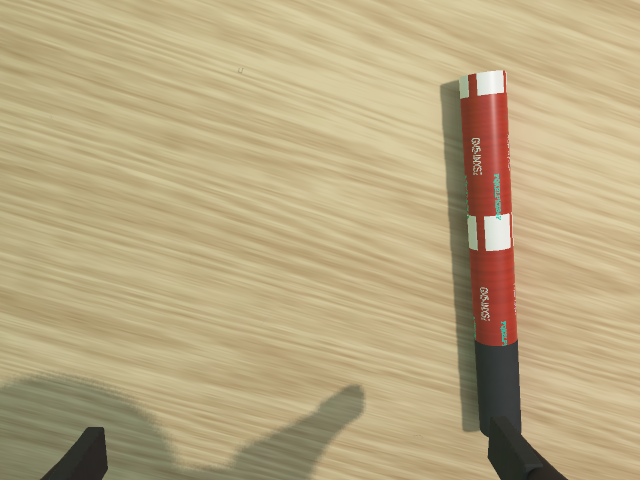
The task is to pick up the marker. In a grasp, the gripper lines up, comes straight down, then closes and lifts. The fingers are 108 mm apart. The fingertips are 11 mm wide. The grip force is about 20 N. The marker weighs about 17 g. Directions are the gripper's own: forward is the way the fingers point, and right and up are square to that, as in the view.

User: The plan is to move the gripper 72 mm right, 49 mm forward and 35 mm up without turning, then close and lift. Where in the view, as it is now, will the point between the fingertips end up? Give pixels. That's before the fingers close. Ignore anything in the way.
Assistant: [493, 275]

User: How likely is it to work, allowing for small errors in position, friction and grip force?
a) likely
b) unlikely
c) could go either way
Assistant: b

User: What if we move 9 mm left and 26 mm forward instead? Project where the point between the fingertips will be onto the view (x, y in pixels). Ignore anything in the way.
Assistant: [273, 396]
